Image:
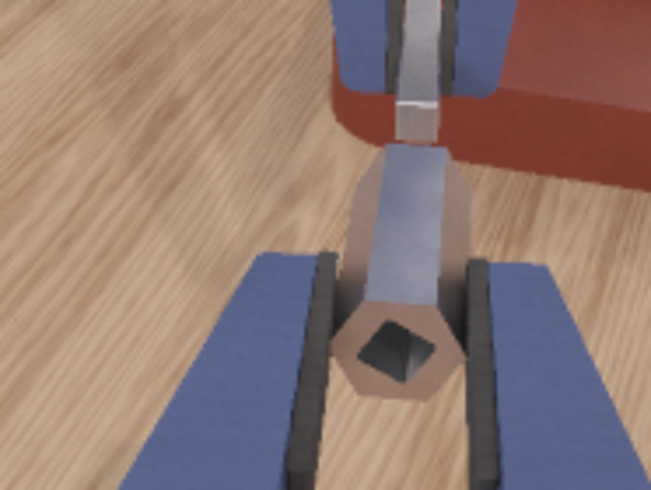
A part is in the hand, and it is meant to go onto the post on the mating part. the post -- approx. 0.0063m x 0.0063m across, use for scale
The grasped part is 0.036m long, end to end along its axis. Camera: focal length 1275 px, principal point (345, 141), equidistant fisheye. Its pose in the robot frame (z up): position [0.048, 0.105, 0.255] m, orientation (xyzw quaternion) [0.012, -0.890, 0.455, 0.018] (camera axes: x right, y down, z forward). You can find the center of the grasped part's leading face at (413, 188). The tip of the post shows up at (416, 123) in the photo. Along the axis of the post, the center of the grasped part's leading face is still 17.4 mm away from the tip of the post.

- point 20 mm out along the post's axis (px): (412, 188)
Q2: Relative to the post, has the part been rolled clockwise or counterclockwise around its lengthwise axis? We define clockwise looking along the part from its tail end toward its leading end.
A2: clockwise
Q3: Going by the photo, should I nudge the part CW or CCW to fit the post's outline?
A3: Nudge it 32° CCW.
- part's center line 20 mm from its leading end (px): (405, 270)
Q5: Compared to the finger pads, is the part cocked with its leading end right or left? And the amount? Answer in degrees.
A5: 2 degrees right
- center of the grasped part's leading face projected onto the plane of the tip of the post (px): (417, 131)
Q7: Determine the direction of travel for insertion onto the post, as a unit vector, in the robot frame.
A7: [-0.08, -0.98, -0.16]
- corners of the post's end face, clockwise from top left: (395, 102), (439, 104), (437, 143), (394, 141)
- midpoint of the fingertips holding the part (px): (401, 281)
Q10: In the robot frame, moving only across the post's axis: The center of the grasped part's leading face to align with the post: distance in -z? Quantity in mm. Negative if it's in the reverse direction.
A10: -1
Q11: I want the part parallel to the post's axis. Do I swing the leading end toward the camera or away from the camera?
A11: away
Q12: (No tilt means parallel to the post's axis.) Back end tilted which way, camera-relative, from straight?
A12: Away from the camera.
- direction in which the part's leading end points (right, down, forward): [0.10, -0.47, 0.88]
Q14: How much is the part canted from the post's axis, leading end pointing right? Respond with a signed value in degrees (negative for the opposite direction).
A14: 1
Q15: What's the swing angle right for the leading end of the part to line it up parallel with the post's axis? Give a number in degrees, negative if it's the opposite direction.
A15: -1
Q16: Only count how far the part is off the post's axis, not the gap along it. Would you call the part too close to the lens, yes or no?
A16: No
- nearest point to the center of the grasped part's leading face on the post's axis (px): (413, 179)
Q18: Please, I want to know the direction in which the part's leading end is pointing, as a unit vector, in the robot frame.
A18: [-0.10, -0.99, -0.13]
